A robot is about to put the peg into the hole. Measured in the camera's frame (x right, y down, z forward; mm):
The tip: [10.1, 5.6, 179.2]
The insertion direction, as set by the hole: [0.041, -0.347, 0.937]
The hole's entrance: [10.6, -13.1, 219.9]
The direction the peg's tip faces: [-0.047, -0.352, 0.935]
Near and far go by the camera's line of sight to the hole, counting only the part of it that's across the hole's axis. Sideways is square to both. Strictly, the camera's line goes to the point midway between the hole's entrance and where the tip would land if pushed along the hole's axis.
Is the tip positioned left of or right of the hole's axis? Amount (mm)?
1.1 mm right
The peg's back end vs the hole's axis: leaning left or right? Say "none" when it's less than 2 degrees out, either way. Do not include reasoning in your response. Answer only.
right
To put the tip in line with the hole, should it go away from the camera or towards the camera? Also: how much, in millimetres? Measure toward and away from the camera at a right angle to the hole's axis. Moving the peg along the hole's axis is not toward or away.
3.4 mm towards
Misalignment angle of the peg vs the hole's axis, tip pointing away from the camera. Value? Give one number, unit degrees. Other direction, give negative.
0
